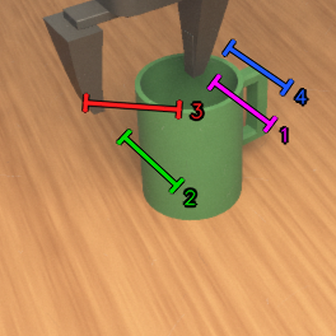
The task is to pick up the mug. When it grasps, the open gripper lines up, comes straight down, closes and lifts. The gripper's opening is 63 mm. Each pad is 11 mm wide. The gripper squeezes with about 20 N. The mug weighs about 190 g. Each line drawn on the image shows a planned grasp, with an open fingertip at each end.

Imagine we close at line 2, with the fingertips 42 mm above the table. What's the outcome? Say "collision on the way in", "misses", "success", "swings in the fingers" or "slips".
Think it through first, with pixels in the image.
Open fingertips: [124, 136] and [176, 185]
Way in: clear.
The fingers overlap it by 47 mm from their tips.
They meet a corner or a slope.
That's too steep for friction to hold.
Answer: slips
